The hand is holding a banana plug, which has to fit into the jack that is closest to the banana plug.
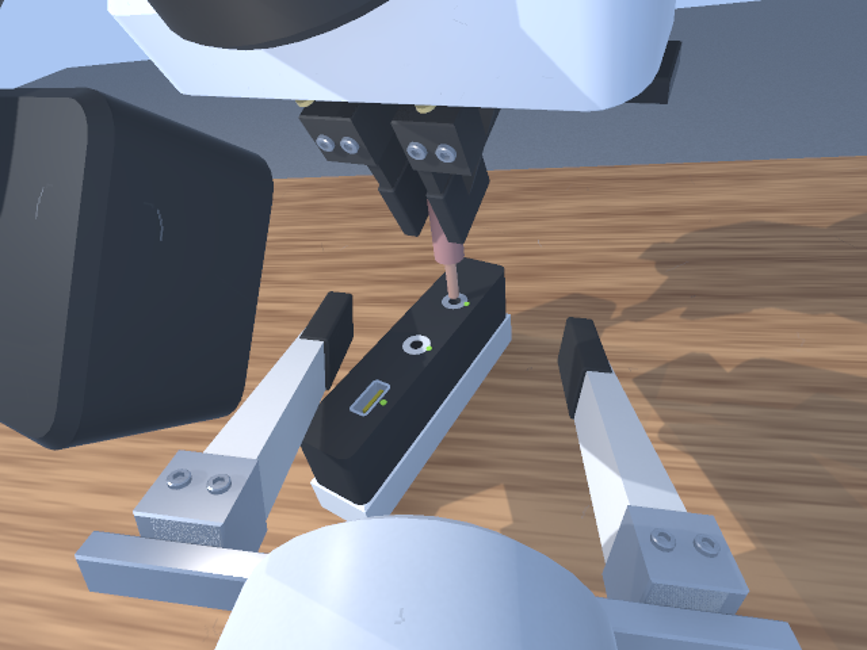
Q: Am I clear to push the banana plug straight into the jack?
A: Yes. It's lined up and straight, so slide it straight in.
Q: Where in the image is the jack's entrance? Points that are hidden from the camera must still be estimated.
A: (454, 300)
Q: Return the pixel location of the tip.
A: (453, 296)
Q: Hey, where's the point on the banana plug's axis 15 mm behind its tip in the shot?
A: (450, 263)
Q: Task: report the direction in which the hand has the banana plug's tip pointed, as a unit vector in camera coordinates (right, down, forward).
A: [0.11, 0.76, 0.64]
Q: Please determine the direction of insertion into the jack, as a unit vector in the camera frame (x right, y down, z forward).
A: [0.12, 0.76, 0.64]
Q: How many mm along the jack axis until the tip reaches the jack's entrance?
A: 2.0 mm
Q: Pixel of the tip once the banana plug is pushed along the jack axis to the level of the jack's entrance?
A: (454, 301)
